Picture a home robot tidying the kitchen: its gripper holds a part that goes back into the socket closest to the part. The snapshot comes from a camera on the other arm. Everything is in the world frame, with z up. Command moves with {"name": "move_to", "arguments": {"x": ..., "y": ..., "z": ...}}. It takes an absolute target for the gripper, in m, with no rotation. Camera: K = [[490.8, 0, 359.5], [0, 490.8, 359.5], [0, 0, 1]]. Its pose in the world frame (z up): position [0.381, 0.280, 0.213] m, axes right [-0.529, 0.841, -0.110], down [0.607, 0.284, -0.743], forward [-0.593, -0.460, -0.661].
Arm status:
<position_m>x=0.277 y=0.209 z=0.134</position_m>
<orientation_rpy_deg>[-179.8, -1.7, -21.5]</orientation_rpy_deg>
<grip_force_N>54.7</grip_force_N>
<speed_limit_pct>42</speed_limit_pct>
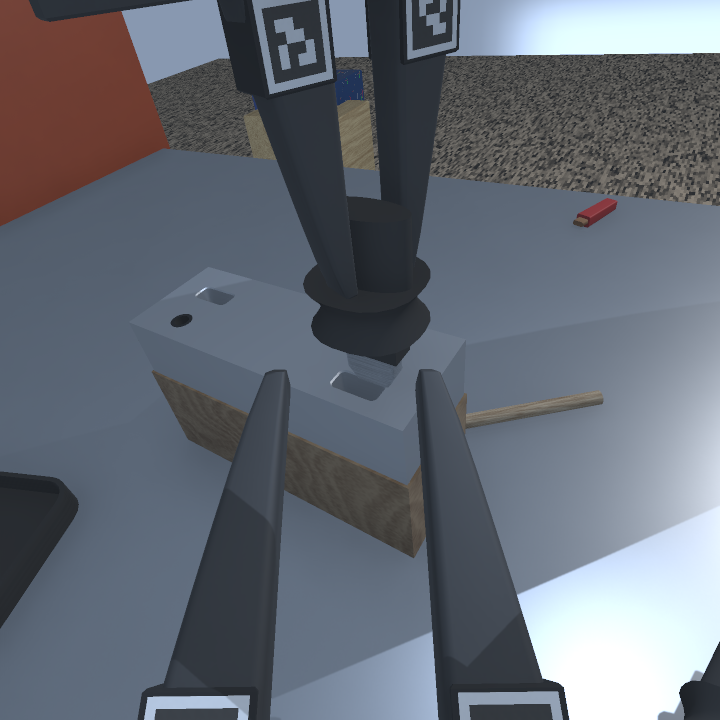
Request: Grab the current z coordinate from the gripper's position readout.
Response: 0.134 m

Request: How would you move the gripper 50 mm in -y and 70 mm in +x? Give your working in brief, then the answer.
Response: Now at x=0.277 y=0.209 z=0.134
Move by x=0.070 y=-0.050 z=0.000
x: 0.277 + 0.070 = 0.347
y: 0.209 - 0.050 = 0.159
z: 0.134 + 0.000 = 0.134
Answer: {"name": "move_to", "arguments": {"x": 0.347, "y": 0.159, "z": 0.134}}

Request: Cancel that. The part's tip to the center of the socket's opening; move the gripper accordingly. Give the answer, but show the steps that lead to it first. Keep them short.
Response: Now at x=0.277 y=0.209 z=0.134
Move by x=0.001 y=-0.008 z=-0.007
x: 0.277 + 0.001 = 0.278
y: 0.209 - 0.008 = 0.201
z: 0.134 - 0.007 = 0.127
Answer: {"name": "move_to", "arguments": {"x": 0.278, "y": 0.201, "z": 0.127}}
